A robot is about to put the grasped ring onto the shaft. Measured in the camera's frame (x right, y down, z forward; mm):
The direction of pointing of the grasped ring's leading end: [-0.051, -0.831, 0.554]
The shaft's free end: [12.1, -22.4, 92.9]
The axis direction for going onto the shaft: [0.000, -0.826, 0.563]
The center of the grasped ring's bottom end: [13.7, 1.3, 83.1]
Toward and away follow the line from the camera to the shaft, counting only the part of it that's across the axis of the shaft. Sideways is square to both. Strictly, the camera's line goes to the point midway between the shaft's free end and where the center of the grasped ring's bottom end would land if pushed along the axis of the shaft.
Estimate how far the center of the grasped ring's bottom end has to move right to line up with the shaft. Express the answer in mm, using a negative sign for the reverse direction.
-0.5
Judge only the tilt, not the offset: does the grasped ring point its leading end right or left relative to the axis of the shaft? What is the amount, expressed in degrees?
3° left
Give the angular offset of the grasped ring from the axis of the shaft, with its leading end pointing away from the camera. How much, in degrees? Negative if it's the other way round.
-1
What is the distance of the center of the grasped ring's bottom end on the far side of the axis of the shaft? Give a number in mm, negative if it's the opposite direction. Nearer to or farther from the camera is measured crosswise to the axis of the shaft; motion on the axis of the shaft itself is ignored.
5.5
